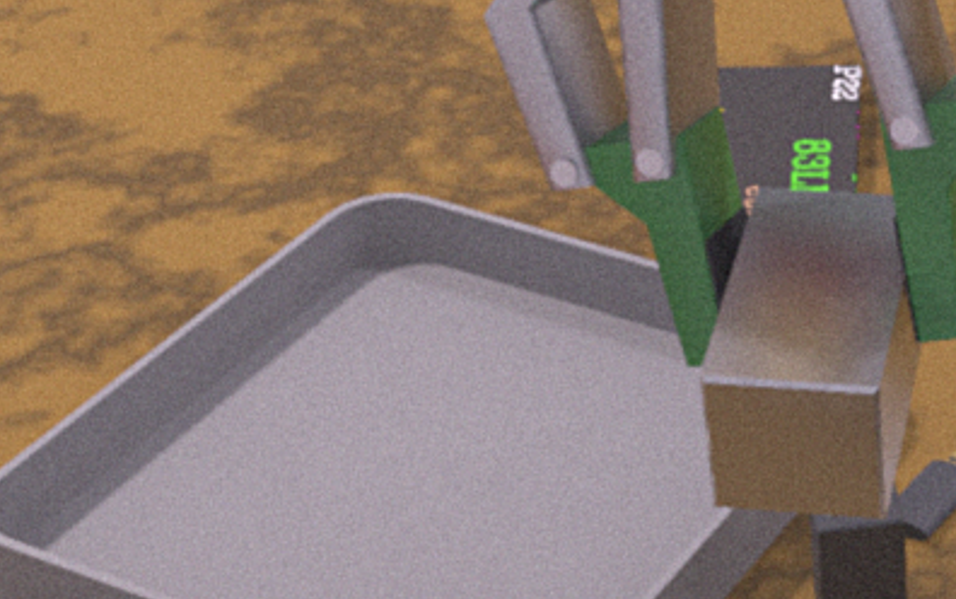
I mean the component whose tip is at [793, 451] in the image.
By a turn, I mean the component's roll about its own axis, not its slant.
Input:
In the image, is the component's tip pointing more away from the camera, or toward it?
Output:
toward
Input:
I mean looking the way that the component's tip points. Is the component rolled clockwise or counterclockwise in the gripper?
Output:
counterclockwise
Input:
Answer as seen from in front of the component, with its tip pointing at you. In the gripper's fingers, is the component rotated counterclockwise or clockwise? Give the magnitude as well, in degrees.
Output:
13° clockwise
